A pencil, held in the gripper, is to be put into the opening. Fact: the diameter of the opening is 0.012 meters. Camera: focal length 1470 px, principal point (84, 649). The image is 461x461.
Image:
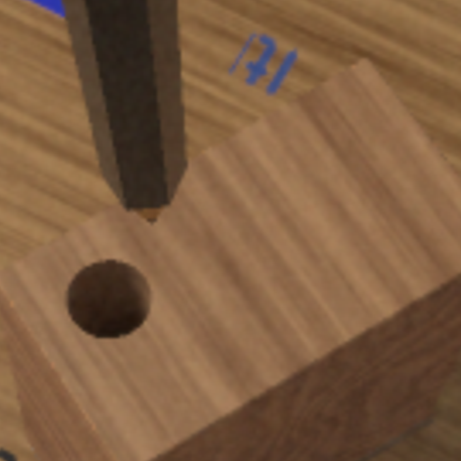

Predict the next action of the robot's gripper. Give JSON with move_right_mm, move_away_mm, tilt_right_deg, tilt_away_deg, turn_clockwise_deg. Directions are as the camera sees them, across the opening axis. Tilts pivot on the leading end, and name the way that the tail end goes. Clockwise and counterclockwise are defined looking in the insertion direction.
{"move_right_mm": -5.8, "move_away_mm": 4.4, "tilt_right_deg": 3, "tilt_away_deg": 12, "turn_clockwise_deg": 0}
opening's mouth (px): (109, 299)
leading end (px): (151, 219)
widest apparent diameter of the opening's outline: 86 px
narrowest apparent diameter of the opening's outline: 78 px
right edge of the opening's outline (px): (151, 297)
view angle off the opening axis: 26.8°
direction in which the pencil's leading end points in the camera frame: [0.09, 0.02, 1.00]
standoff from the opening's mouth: 29.0 mm
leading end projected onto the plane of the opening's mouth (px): (151, 326)
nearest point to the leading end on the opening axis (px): (102, 188)
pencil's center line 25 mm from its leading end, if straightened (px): (152, 94)
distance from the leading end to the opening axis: 7.2 mm
